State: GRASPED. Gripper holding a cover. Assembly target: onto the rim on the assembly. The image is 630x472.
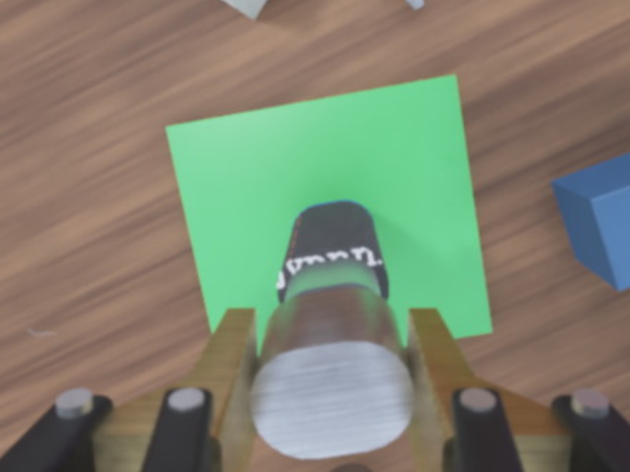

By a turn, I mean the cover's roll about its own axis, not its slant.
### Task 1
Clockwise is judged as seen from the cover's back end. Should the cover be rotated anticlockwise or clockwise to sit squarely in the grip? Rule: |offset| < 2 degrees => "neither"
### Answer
Clockwise
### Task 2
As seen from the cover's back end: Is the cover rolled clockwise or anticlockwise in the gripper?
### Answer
Anticlockwise
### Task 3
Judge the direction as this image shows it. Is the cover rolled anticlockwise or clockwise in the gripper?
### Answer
Anticlockwise
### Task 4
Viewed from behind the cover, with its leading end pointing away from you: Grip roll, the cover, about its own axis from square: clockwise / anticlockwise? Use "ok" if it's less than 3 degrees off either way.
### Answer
Anticlockwise
